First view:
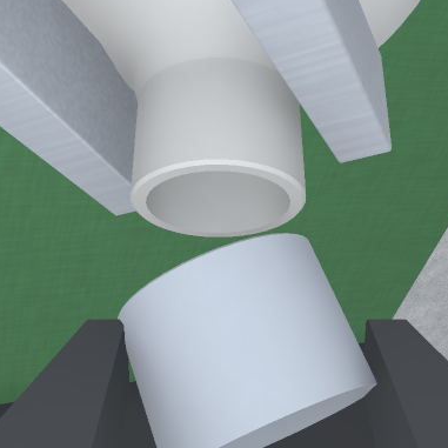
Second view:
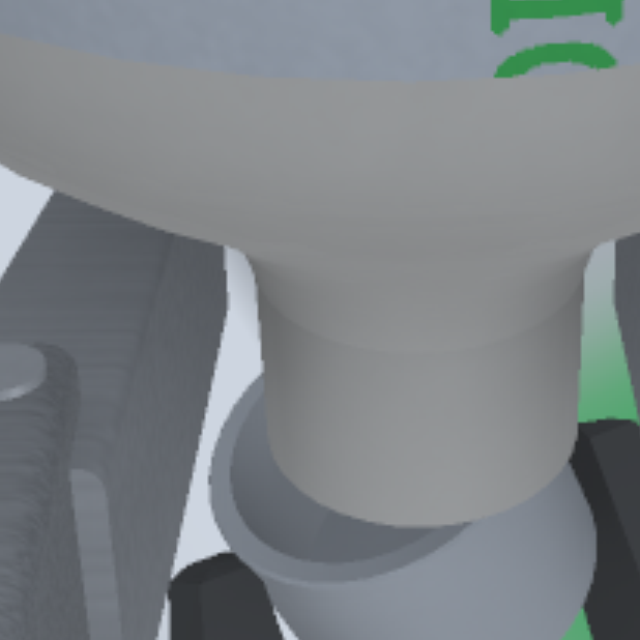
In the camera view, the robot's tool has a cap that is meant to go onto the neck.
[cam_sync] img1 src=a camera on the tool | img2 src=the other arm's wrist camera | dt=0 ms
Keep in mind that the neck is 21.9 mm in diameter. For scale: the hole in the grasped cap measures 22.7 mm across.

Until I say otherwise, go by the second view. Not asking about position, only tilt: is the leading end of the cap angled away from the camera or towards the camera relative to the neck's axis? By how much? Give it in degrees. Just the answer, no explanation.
Towards, 12°

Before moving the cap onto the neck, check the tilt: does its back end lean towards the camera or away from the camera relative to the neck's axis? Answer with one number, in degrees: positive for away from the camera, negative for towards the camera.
12

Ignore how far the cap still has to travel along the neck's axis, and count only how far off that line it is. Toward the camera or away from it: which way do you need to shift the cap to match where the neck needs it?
Toward

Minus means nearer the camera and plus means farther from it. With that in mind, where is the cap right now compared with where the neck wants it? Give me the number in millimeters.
+8 mm

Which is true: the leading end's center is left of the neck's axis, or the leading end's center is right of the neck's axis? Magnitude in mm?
Left, 4 mm

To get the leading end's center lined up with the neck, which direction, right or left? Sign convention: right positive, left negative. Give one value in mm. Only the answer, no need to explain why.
4

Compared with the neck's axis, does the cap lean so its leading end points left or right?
Left

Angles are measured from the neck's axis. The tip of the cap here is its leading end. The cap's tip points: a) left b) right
a
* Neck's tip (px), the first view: (218, 204)
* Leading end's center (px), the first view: (215, 282)
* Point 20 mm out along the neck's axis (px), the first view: (217, 372)
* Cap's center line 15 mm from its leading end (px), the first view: (261, 398)
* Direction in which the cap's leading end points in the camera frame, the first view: [-0.37, -0.79, 0.49]
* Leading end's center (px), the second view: (367, 436)
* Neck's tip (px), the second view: (423, 426)
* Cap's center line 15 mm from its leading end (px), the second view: (429, 541)
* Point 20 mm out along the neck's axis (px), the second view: (426, 626)
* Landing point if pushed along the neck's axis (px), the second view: (364, 363)
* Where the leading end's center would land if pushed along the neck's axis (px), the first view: (216, 231)
